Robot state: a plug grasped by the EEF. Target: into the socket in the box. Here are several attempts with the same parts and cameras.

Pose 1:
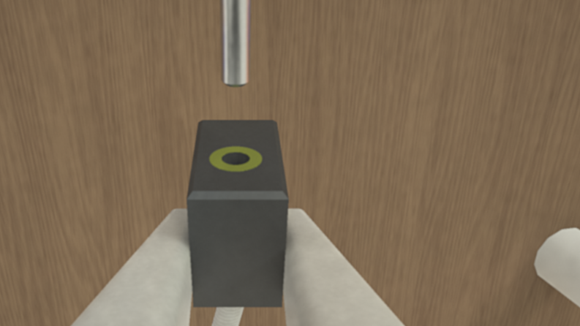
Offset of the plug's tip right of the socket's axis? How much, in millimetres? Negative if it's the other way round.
0.0
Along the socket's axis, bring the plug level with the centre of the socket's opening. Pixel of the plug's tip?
x=235, y=158
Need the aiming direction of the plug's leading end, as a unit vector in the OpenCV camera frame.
[0.00, 0.84, 0.55]

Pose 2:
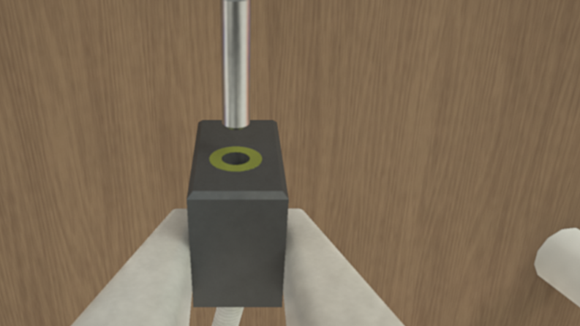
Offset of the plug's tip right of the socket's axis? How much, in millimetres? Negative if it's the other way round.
0.0
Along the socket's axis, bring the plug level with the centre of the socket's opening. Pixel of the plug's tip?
x=236, y=158
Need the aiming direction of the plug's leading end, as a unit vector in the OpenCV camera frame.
[0.00, 0.84, 0.55]

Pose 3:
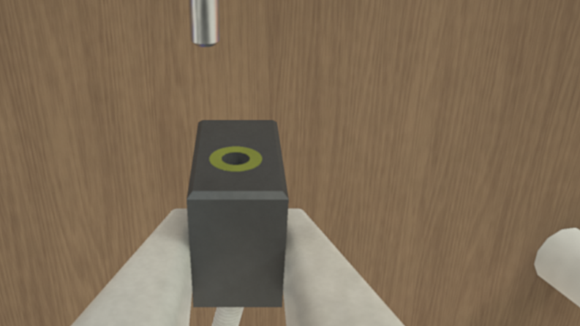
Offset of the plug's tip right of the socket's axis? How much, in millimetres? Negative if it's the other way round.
-4.0
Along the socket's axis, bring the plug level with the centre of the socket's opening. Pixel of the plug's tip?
x=209, y=152
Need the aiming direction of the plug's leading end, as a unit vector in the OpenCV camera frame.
[0.00, 0.84, 0.55]

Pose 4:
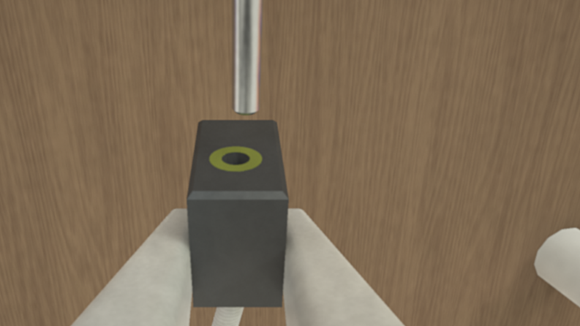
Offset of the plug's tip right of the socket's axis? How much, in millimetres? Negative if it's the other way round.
1.4
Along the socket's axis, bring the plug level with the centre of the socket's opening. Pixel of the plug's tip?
x=245, y=158
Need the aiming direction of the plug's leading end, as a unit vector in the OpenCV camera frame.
[-0.01, 0.84, 0.55]

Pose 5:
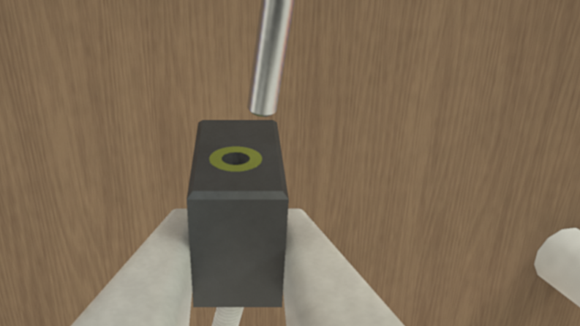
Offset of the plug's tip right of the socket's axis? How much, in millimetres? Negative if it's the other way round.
3.5
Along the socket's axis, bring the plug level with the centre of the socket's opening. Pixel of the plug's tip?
x=259, y=171
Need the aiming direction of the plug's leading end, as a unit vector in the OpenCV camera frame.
[-0.11, 0.80, 0.60]

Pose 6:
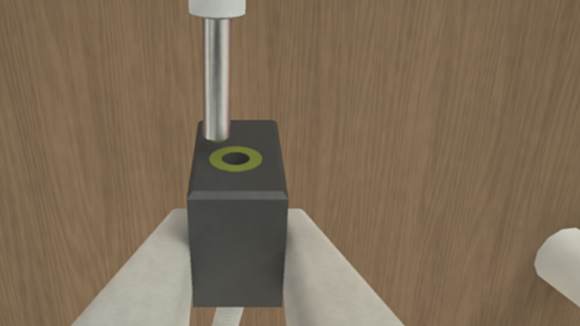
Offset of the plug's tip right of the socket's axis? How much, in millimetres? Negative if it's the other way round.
-2.8
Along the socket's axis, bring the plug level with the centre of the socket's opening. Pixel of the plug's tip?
x=216, y=153
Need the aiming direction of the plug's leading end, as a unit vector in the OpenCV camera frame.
[-0.02, 0.86, 0.51]

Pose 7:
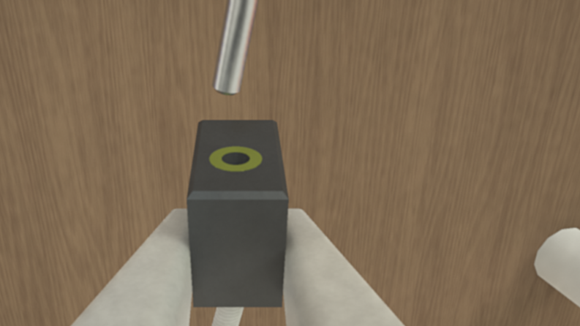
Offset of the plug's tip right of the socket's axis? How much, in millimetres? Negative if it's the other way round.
-1.4
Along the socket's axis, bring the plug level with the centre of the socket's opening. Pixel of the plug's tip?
x=226, y=159
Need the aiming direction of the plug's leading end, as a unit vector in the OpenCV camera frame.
[-0.19, 0.82, 0.53]
